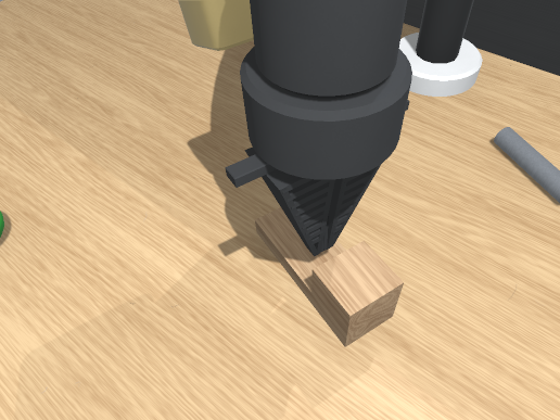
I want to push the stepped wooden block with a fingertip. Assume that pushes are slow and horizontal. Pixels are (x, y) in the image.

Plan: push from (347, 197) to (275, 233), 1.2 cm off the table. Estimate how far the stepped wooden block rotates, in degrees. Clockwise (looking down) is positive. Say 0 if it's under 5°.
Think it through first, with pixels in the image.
In the image, it goes mostly left.
The center of mass is at (332, 273).
The push's line passes above the center of mass.
Pushing left, above the center of mass, turns it counterclockwise.
Answer: -31
